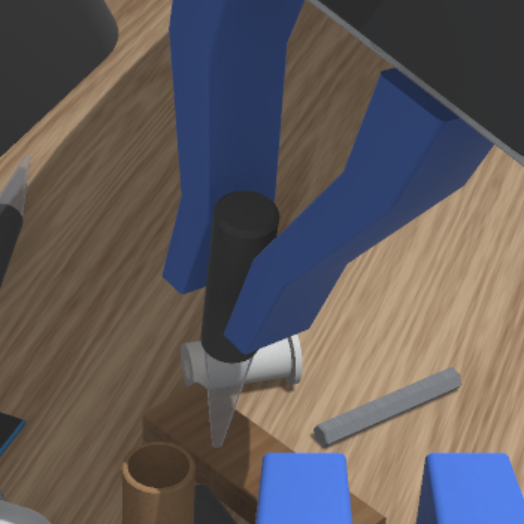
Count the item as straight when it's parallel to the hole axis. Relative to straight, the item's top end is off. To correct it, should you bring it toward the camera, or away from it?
away
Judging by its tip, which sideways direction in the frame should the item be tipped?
Right
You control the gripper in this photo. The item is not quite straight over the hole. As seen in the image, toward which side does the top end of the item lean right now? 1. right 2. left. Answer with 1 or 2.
1
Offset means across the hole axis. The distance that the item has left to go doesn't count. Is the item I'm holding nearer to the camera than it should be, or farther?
It's farther than it should be.
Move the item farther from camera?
No
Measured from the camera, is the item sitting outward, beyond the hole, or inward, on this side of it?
Outward
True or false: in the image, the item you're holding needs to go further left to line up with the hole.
True
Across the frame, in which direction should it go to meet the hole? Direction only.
left
